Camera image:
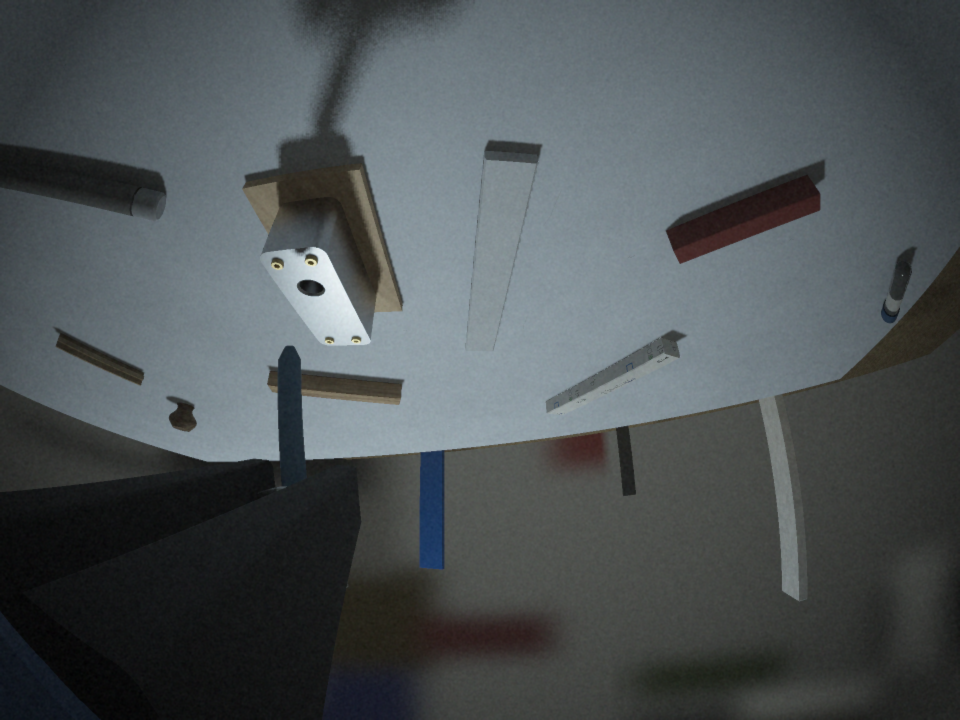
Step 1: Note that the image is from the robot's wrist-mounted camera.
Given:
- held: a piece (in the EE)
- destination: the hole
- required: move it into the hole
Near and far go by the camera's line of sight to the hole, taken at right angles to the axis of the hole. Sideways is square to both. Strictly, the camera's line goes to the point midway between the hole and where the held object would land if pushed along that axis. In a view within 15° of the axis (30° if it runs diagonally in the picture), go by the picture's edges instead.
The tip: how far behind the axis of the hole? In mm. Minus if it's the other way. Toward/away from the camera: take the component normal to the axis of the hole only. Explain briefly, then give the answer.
Tip at (289, 347), hole at (310, 288)
Gap along the axis ≈ 21.3 mm
Pushed straight in, it lands at (303, 289)
Its miss has a component of 3.4 px away from the viewer
Scale that way ≈ 1.63 px/mm
Offset = 3.4 / 1.63 = 2.1 mm
Answer: 2.1
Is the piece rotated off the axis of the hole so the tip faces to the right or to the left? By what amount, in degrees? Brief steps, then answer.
Tip at (289, 347)
30 mm back along its center line: (291, 444)
If it were straight, that would be at (273, 445)
The difference has a component of 17.4 px to the right
At about 3.49 px/mm, that's 17.4 / 3.49 = 5.0 mm
Its tail end leans asin(5.0 / 30) = 10° that way, so its tip points to the left
Answer: 10 degrees left
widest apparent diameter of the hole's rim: 24 px
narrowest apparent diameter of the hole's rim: 14 px
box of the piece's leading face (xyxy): [284, 345, 295, 350]
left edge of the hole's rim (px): (299, 285)
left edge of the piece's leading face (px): (284, 347)
